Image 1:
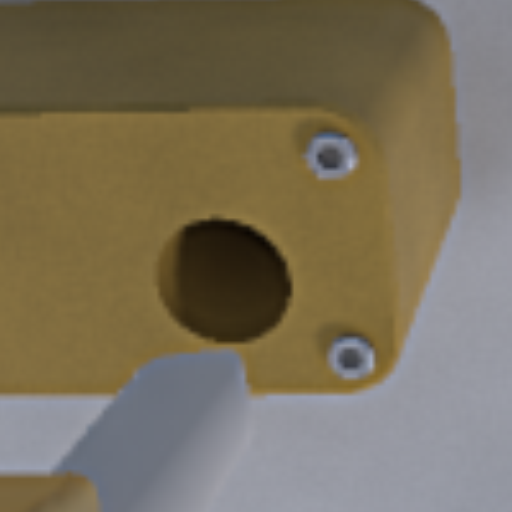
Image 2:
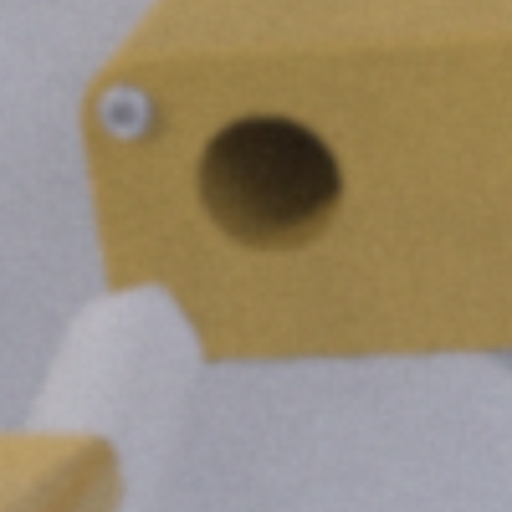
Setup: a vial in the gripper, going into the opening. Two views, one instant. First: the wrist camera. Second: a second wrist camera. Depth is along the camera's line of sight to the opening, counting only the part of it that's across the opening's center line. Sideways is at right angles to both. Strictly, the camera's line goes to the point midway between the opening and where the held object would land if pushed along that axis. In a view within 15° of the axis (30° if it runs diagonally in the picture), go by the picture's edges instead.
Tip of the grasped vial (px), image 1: (227, 363)
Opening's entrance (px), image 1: (223, 282)
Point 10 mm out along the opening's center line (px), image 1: (197, 320)
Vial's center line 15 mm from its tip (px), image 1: (171, 438)
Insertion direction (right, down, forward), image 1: [0.04, -0.38, 0.92]
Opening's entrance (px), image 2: (269, 184)
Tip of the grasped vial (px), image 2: (154, 300)
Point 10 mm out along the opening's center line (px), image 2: (251, 224)
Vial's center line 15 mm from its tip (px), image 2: (124, 383)
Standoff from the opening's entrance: 22.7 mm
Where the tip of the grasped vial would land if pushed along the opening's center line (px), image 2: (204, 199)
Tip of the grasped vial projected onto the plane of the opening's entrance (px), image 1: (284, 269)
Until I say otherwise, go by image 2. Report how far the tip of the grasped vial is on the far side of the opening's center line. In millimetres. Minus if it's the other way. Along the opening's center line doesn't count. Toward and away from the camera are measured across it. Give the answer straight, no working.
4.6
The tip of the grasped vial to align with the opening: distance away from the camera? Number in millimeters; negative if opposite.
-4.6
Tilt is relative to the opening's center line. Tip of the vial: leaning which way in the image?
Left
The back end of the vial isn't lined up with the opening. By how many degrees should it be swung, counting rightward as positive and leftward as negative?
-3.0°
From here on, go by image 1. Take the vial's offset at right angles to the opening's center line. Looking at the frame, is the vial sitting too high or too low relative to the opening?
Too high
